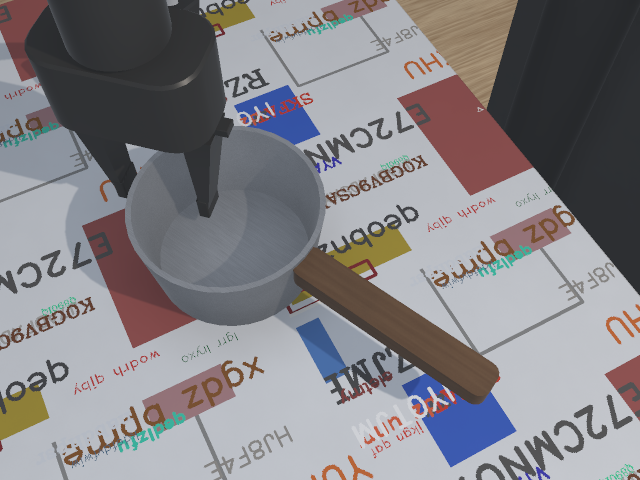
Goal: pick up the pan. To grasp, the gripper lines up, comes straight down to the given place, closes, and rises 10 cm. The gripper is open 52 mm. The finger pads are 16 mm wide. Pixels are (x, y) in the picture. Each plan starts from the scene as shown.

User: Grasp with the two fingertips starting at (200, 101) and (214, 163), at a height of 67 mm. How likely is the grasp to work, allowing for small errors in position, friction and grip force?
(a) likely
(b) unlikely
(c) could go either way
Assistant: b

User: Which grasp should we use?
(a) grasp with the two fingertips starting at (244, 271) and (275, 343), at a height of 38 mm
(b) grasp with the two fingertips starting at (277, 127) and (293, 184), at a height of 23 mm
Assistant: (a)

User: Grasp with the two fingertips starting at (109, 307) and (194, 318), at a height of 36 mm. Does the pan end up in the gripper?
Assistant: No.

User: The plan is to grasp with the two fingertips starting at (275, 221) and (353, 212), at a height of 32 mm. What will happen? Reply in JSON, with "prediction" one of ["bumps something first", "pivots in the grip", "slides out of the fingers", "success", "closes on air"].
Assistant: {"prediction": "success"}
